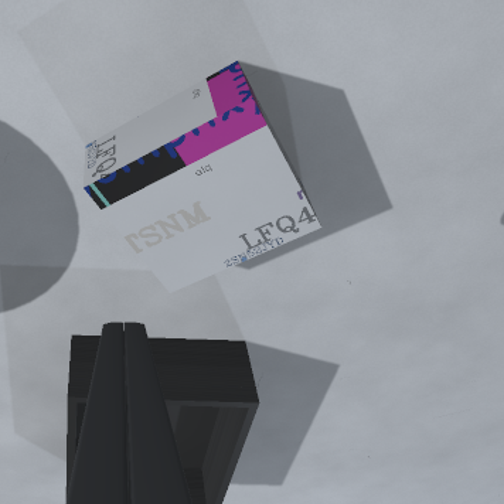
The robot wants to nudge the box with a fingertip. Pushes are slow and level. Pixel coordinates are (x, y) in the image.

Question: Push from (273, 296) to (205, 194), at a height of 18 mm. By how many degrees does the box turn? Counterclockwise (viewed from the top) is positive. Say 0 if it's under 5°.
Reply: 0
